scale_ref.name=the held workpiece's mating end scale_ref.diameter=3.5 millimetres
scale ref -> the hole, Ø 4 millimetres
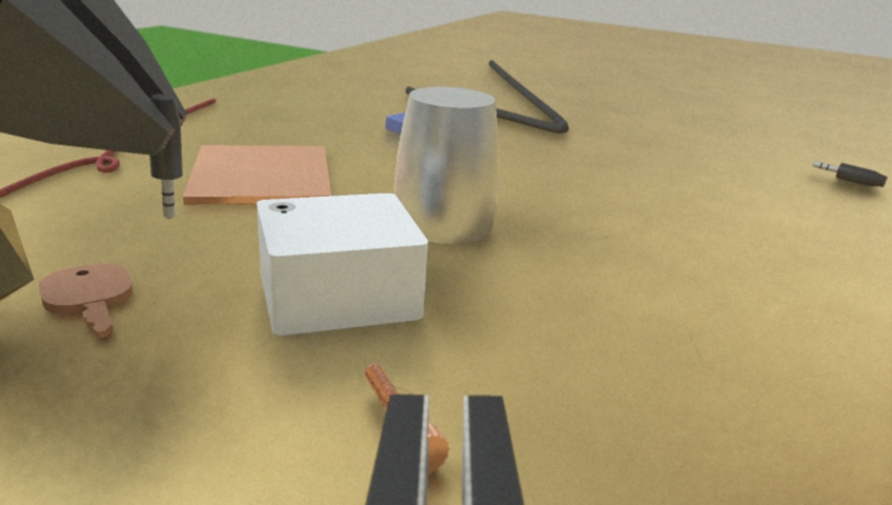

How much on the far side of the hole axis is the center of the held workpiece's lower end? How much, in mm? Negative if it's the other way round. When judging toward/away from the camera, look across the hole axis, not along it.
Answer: -6
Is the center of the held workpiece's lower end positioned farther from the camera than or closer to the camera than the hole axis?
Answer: Closer
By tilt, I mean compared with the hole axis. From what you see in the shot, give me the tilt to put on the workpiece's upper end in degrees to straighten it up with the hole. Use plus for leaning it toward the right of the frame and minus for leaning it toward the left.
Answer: -3°
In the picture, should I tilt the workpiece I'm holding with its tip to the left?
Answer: No
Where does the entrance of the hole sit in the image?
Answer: (282, 207)
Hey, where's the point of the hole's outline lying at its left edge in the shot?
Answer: (276, 207)
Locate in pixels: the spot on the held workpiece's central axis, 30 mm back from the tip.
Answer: (164, 122)
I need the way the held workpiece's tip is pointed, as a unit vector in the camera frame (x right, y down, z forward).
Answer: [-0.13, 0.89, 0.44]
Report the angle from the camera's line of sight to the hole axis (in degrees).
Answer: 68°
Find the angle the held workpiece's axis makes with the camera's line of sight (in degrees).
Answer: 66°
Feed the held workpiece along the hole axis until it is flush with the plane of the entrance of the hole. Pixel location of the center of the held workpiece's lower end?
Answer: (169, 220)
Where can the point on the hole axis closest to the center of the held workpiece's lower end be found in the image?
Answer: (282, 204)
